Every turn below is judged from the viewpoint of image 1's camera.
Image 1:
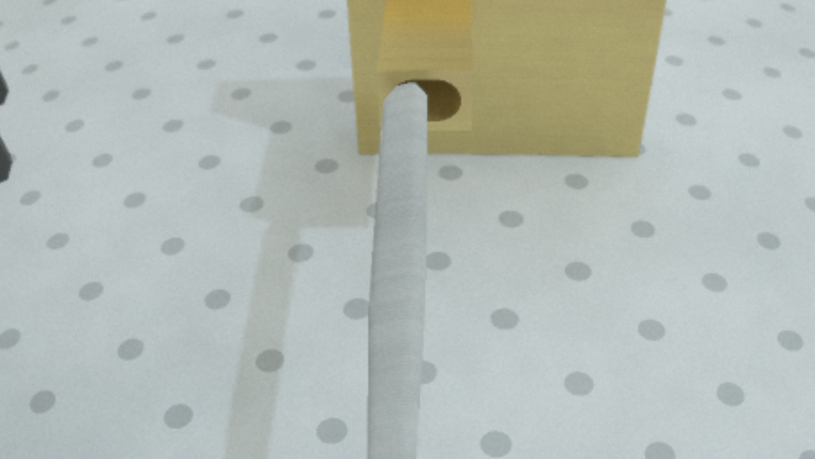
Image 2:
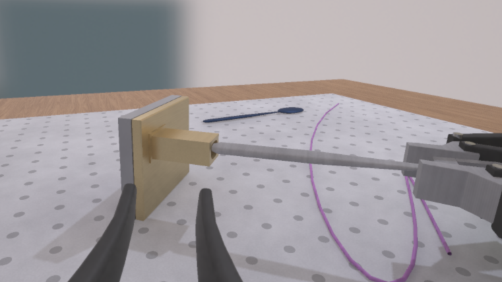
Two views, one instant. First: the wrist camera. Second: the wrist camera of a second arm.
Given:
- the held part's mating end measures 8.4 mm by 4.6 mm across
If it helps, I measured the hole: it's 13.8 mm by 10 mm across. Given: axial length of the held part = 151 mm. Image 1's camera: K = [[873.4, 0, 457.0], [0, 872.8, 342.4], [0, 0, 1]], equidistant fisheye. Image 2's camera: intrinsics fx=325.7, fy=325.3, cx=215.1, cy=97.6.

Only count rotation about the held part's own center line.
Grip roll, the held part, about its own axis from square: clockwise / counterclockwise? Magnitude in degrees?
14° counterclockwise
